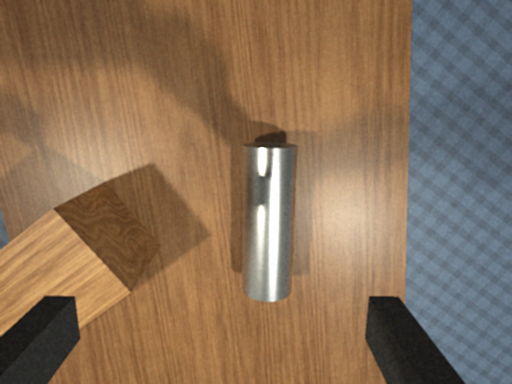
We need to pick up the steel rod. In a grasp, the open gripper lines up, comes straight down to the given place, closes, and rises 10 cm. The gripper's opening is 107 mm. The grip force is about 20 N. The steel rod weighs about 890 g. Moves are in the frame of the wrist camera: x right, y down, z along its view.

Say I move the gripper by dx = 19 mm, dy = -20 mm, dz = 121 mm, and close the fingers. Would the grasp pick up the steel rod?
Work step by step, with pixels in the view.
Open fingertips: (190, 228) and (338, 228)
Their height above the table: 16 mm
Way in: clear.
The fingers overlap it by 21 mm from their tips.
Width at the pads: 36 mm
Once gripped, the pads press on it head-on.
Weight: about 890 g
Center of mass: (268, 220), 7 mm horizontally from the middle of where it's gripped
The pads can hold that.
Answer: Yes.
